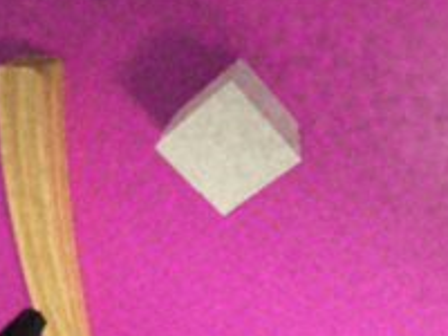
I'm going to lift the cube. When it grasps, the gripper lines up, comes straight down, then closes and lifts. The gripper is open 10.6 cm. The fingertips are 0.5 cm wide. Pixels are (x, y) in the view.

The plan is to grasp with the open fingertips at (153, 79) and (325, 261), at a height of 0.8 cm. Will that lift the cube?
No
